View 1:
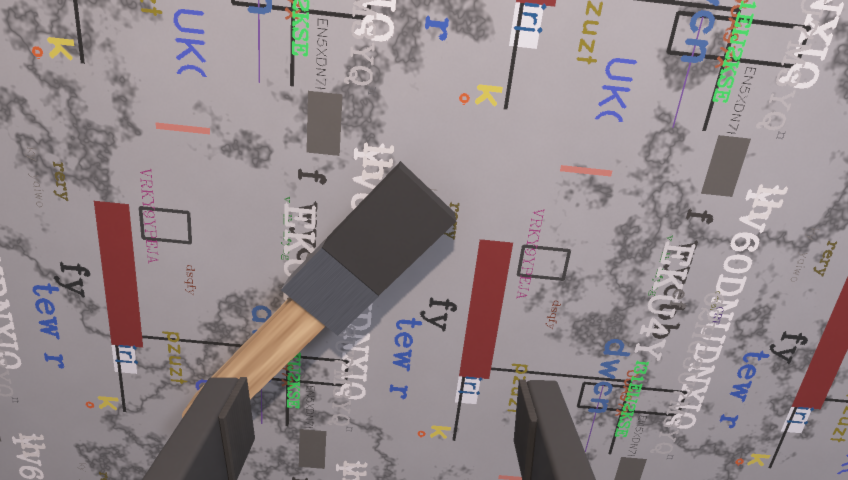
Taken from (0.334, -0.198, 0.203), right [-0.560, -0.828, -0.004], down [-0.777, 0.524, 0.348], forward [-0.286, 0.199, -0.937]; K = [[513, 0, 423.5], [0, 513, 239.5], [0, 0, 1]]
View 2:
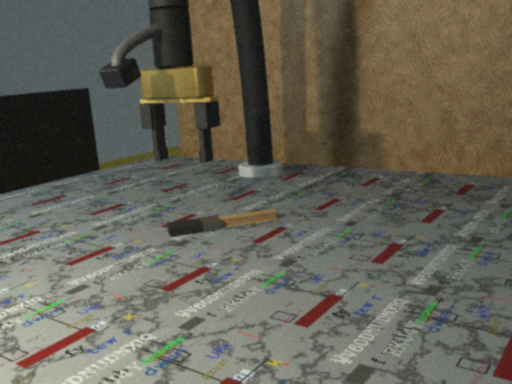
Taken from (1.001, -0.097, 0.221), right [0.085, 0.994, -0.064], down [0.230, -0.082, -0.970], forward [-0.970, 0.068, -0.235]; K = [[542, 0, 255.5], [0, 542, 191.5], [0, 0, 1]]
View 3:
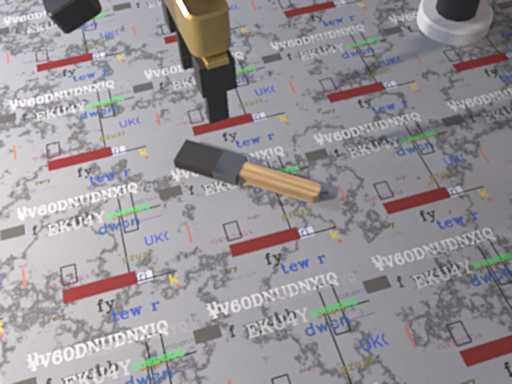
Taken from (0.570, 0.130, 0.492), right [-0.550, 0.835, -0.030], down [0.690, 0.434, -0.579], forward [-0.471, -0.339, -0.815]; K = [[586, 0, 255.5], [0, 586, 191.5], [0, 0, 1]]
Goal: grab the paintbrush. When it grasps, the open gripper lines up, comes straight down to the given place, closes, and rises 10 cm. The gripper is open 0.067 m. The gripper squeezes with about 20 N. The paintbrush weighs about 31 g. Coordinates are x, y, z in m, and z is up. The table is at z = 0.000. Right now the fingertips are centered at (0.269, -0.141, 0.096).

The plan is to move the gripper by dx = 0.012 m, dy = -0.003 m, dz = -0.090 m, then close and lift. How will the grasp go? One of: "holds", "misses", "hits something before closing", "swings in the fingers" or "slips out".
hits something before closing

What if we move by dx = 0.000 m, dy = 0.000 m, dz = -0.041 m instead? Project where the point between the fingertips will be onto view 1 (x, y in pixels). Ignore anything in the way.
(393, 326)

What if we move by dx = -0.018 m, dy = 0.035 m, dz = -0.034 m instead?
(339, 426)
